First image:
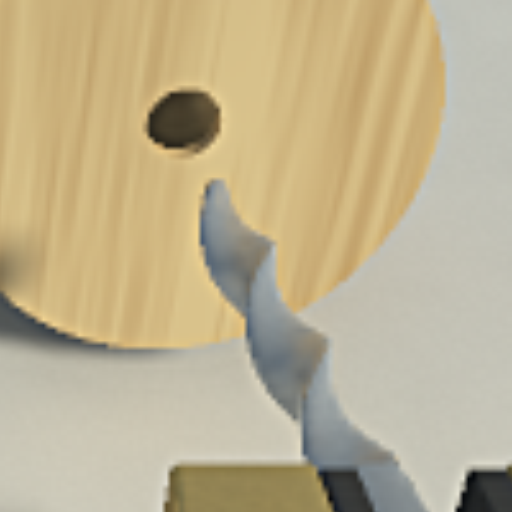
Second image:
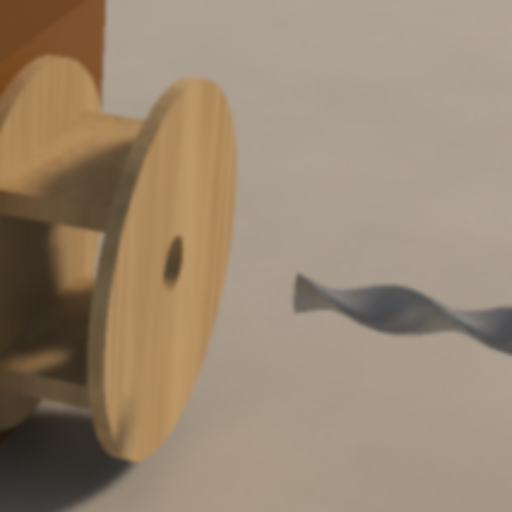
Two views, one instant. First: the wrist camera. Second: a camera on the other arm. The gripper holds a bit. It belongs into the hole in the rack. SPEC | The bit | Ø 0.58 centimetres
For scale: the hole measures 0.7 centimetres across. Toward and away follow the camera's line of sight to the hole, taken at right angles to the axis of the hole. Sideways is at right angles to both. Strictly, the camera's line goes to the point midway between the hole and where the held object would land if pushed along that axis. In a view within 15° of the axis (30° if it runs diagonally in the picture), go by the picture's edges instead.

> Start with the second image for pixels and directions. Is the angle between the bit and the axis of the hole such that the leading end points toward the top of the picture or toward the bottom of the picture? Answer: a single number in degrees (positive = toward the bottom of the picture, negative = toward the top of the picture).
1
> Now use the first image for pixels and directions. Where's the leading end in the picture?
(216, 208)
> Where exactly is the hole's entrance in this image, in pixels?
(183, 124)
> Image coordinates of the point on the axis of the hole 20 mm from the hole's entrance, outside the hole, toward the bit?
(229, 228)
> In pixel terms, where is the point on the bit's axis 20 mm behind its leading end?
(281, 333)
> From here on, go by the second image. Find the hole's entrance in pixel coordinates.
(173, 264)
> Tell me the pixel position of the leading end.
(296, 292)
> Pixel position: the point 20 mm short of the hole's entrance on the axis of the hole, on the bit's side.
(336, 295)
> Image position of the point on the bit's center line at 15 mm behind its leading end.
(425, 315)
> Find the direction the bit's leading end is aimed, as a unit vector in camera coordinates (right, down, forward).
[-0.91, -0.17, 0.39]
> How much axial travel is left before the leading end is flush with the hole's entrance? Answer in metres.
0.0152 m
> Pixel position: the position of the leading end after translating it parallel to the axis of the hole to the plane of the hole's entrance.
(173, 269)
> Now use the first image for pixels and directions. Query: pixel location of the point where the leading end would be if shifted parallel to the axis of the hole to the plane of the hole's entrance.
(182, 131)
